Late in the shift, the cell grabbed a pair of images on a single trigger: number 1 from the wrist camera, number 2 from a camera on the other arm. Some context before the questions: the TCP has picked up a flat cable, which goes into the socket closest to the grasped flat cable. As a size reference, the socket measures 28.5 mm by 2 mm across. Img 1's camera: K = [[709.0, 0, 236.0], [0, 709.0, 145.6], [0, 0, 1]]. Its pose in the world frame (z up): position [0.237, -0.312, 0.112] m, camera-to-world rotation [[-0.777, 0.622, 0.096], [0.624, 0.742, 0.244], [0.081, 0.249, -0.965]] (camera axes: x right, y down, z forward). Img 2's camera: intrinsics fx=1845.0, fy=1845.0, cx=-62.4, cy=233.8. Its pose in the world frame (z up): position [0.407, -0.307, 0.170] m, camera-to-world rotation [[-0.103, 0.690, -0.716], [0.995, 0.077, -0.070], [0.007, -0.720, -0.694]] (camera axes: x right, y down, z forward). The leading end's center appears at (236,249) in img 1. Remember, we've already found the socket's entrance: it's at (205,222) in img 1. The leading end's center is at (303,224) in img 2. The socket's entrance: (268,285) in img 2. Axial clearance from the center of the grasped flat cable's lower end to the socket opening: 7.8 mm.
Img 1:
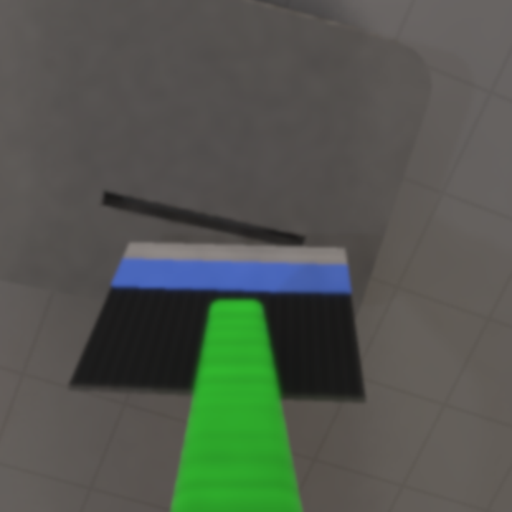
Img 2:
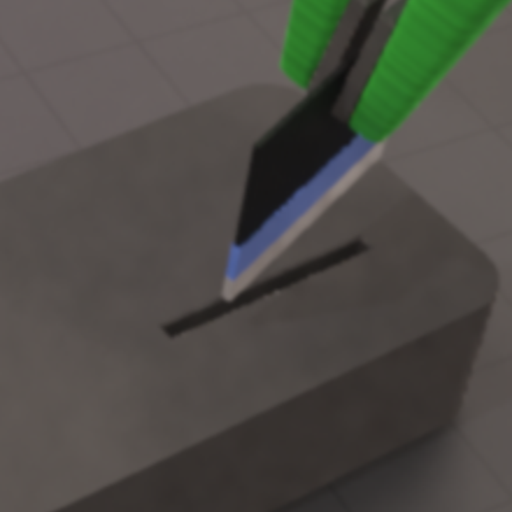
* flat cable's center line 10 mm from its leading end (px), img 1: (229,292)
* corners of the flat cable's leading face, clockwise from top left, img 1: (130,242), (343,248), (343,255), (131,249)
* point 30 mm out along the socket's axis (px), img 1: (217,331)
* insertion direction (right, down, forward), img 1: [-0.08, -0.25, 0.97]
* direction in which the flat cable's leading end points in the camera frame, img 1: [0.07, -0.36, 0.93]
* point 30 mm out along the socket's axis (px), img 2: (307,80)
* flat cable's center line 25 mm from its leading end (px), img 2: (338,79)
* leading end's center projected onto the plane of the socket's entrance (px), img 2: (293,273)
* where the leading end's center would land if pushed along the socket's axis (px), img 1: (231,226)
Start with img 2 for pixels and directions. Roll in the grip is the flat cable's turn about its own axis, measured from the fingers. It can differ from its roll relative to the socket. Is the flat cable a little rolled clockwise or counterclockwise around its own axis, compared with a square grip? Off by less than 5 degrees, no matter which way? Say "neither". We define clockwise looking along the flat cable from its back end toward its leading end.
neither
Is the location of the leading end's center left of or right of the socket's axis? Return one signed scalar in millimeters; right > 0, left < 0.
2
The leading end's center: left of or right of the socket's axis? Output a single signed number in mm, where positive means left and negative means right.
-2
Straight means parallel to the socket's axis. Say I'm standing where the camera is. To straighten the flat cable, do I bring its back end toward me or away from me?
Away
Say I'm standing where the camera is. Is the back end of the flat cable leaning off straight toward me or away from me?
Toward
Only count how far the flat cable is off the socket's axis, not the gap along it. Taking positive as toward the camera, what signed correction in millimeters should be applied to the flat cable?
+3 mm
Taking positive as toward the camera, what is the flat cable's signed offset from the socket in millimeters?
-3 mm
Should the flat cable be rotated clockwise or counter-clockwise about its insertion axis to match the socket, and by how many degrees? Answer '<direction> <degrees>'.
clockwise 16
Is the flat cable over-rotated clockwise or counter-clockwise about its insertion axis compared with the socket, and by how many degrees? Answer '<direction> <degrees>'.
counter-clockwise 16
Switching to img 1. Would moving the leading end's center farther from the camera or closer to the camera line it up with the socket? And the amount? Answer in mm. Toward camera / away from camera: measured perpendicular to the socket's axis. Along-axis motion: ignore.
closer, 1 mm
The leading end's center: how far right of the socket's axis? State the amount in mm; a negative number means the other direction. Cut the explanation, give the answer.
3
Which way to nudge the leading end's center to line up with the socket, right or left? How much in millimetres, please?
left, 3 mm
